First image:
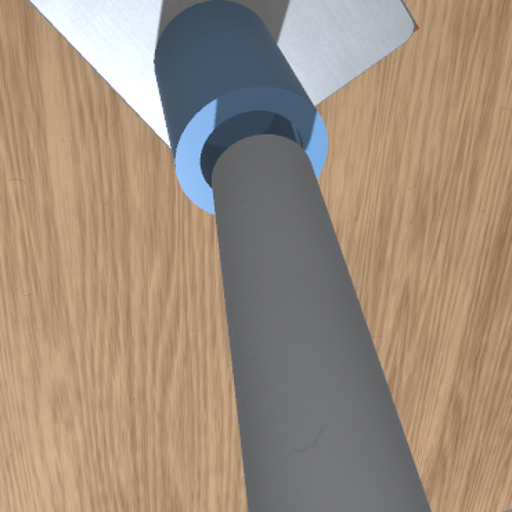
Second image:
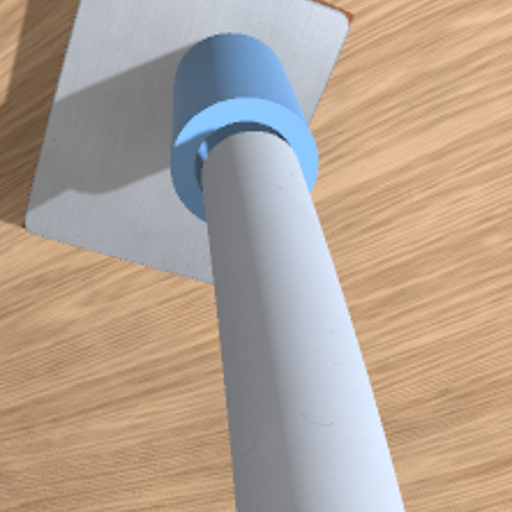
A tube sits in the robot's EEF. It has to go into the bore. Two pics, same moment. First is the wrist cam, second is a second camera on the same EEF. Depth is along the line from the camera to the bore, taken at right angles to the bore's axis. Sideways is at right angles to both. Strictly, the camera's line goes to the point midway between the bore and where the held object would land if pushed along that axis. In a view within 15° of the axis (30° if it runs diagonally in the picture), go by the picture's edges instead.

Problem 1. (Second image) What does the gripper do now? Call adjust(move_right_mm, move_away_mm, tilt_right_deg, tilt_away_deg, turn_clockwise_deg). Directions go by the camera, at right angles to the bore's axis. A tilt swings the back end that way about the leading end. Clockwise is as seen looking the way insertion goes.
adjust(-1.1, 1.6, -1, -5, 0)
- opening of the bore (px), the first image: x=251, y=157
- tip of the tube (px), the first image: x=261, y=178
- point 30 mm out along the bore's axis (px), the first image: x=280, y=231
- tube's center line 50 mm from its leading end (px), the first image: x=295, y=329
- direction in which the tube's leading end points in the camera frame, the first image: [0.01, -0.60, 0.80]
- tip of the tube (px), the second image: x=250, y=174
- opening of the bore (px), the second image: x=245, y=167
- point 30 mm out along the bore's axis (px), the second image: x=255, y=231
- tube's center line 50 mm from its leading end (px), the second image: x=283, y=321
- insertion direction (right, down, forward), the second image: [0.06, -0.53, 0.85]
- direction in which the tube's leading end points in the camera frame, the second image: [0.01, -0.60, 0.80]
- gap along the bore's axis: 7.2 mm
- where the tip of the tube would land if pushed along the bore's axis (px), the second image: x=248, y=161
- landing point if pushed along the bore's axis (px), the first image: x=255, y=162
